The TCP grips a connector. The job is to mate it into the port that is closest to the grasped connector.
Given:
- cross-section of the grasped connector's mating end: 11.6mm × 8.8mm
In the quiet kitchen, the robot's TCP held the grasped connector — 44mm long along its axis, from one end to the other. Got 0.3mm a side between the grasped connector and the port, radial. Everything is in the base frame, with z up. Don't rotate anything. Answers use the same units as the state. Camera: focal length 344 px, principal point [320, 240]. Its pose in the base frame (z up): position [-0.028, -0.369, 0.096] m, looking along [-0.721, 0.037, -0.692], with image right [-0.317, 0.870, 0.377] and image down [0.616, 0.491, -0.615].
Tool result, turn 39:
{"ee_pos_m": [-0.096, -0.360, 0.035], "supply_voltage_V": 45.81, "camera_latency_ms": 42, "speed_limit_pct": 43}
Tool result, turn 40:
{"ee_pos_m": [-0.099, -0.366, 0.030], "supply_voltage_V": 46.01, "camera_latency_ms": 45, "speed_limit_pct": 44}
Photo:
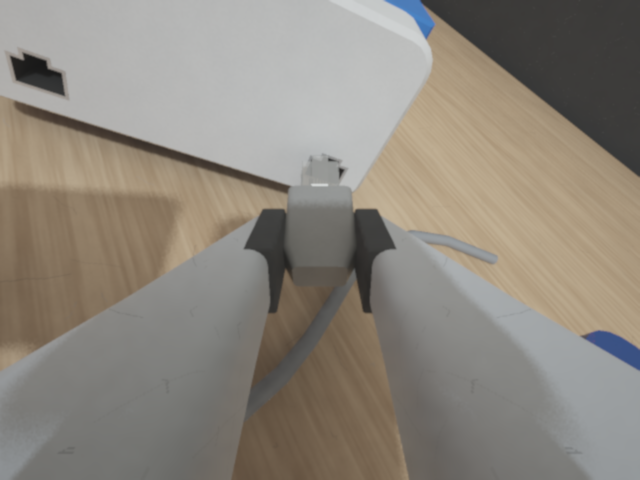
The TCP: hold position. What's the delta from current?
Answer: [0.000, 0.000, 0.000]
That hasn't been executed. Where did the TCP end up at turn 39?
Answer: [-0.096, -0.360, 0.035]
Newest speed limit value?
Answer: 44%
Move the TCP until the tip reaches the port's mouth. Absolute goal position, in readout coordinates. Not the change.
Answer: [-0.104, -0.365, 0.026]
